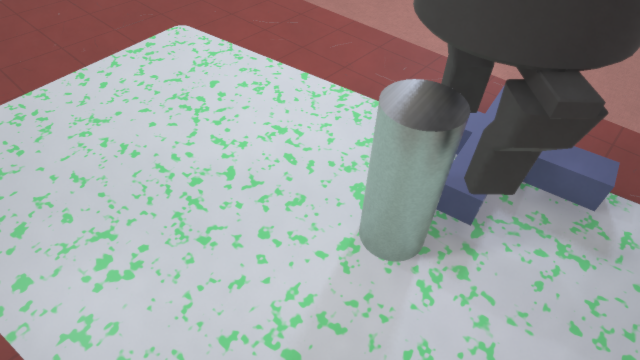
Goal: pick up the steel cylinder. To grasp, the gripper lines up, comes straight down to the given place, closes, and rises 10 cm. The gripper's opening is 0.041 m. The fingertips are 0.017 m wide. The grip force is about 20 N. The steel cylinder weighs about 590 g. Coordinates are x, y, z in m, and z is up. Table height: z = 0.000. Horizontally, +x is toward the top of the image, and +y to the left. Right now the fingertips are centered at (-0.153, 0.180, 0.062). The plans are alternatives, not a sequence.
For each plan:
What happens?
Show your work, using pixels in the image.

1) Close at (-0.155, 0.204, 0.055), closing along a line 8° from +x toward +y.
Open fingertips: (397, 127) and (426, 192)
Their height above the table: 0.055 m
Way in: clear.
The fingers overlap it by 0.028 m from their tips.
Width at the pads: 0.033 m
Once gripped, the pads press on it head-on.
Weight: about 590 g
Center of mass: (405, 179), 0.000 m horizontally from the middle of where it's gripped
The pads can hold that.
Answer: It's held firmly, and lifts cleanly.

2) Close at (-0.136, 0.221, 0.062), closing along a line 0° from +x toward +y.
Open fingertips: (365, 90) and (374, 145)
Their height above the table: 0.062 m
Way in: a finger hits the steel cylinder at (400, 106).
Answer: A finger hits the steel cylinder on the way in.

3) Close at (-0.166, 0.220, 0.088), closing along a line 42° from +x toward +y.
Open fingertips: (348, 83) and (436, 136)
Their height above the table: 0.088 m
Way in: clear.
Between the pads: nothing. They close 0.005 m short of it.
Answer: The fingers miss it, and close on air.

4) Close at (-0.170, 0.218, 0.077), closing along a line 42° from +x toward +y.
Open fingertips: (352, 112) and (437, 167)
Their height above the table: 0.077 m
Way in: clear.
The fingers overlap it by 0.005 m from their tips.
They meet a corner or a slope.
That's too steep for friction to hold.
Answer: It slips out as the fingers close.

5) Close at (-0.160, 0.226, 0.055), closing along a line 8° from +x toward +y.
Open fingertips: (352, 132) and (373, 199)
Their height above the table: 0.055 m
Way in: clear.
The fingers overlap it by 0.027 m from their tips.
They only catch its edge, so the first finger pushes it aside.
Answer: A finger catches its edge, and pushes it aside.

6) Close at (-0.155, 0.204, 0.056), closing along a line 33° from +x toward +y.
Open fingertips: (380, 128) and (445, 183)
Their height above the table: 0.056 m
Way in: clear.
The fingers overlap it by 0.027 m from their tips.
Width at the pads: 0.033 m
Once gripped, the pads press on it head-on.
Weight: about 590 g
Center of mass: (405, 179), 0.000 m horizontally from the middle of where it's gripped
The pads can hold that.
Answer: It's held firmly, and lifts cleanly.
